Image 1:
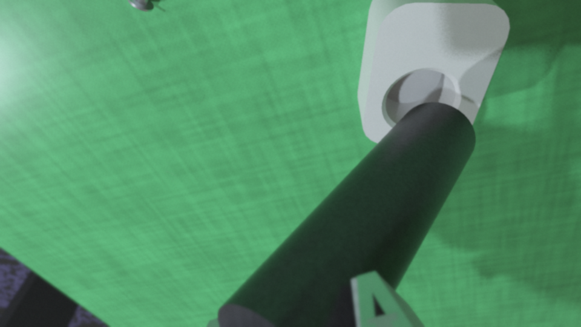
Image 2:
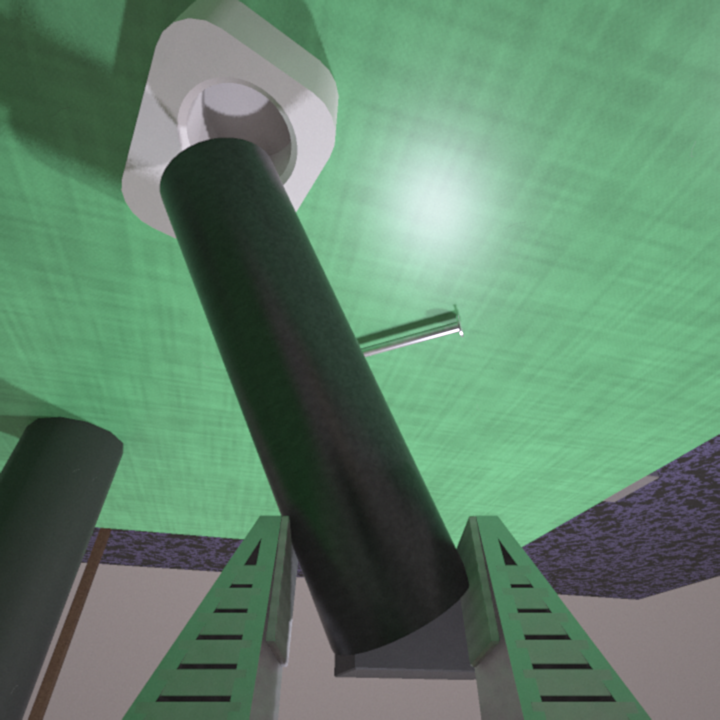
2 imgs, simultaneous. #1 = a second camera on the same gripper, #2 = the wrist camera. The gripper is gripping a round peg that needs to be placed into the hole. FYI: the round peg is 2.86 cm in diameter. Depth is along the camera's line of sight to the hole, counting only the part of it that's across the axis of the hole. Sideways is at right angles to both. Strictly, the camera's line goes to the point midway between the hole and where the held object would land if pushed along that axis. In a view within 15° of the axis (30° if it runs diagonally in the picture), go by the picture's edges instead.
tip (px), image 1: (435, 137)
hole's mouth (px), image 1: (420, 103)
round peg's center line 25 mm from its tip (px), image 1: (411, 168)
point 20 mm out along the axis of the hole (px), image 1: (432, 130)
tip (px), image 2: (220, 185)
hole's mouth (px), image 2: (238, 143)
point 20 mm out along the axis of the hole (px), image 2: (224, 178)
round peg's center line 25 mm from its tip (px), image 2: (255, 267)
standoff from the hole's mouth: 24.0 mm
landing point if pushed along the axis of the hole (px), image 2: (237, 142)
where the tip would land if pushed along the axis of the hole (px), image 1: (421, 103)
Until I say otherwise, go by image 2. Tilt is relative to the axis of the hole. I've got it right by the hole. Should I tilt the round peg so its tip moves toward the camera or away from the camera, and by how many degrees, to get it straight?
Tip away from the camera, 5.9°
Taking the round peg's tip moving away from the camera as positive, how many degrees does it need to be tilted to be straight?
5.9°
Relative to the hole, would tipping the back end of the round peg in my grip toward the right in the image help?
No
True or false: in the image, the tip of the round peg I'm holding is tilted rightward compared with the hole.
False
